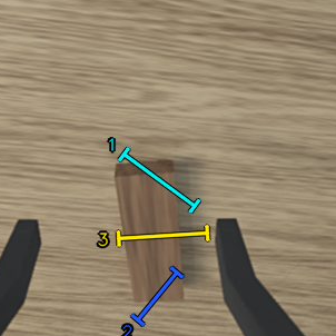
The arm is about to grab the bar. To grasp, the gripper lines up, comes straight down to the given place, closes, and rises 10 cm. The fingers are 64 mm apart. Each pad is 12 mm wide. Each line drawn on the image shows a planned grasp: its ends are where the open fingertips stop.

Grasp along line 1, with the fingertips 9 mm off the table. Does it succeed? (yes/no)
no
